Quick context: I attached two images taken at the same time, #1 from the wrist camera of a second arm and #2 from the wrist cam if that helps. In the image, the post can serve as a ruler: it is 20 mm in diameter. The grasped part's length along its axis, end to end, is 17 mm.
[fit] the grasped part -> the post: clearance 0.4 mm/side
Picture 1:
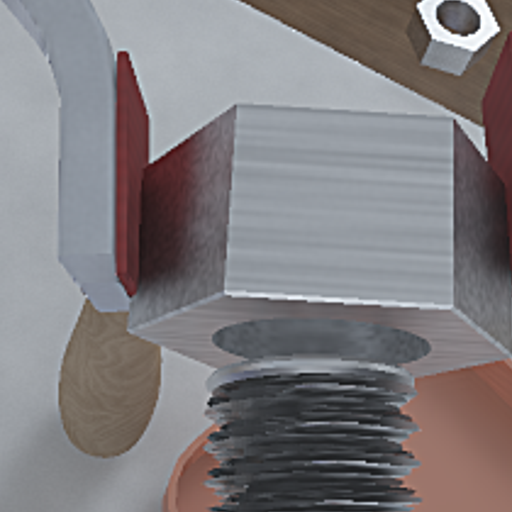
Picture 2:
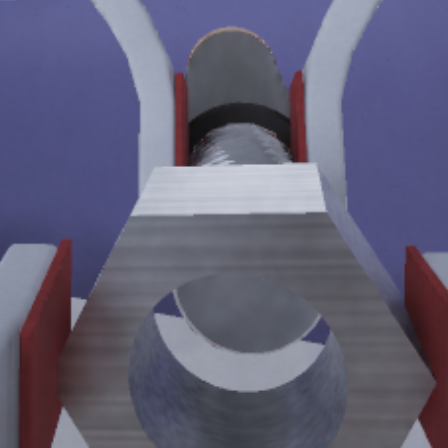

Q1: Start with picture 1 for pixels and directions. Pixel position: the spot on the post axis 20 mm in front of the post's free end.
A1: [305, 177]
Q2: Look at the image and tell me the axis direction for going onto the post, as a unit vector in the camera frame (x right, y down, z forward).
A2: [0.00, 0.95, -0.31]
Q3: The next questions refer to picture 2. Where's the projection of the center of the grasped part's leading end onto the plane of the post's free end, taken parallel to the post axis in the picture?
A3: [241, 290]
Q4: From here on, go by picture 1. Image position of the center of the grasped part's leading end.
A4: [320, 345]
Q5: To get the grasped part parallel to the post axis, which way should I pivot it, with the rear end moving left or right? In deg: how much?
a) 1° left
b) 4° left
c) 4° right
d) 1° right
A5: b
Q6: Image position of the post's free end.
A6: [309, 376]
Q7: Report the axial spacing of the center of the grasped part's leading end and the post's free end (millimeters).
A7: 3.3 mm
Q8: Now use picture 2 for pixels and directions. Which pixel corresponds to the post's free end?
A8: [251, 278]
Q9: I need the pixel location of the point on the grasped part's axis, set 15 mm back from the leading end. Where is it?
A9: [237, 370]
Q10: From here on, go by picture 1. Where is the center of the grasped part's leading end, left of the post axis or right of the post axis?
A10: right
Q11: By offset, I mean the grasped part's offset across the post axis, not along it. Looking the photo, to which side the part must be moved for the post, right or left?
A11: Left
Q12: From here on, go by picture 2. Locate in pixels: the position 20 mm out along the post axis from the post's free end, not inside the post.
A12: [259, 366]
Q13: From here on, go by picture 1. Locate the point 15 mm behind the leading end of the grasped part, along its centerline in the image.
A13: [326, 199]
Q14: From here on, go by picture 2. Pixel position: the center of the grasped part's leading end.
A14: [242, 302]
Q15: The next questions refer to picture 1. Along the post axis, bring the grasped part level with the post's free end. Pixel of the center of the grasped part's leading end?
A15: [321, 379]
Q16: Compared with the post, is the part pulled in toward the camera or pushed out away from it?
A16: Pushed out
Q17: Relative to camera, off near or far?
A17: Far
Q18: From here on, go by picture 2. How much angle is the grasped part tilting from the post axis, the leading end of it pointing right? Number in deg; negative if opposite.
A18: 3
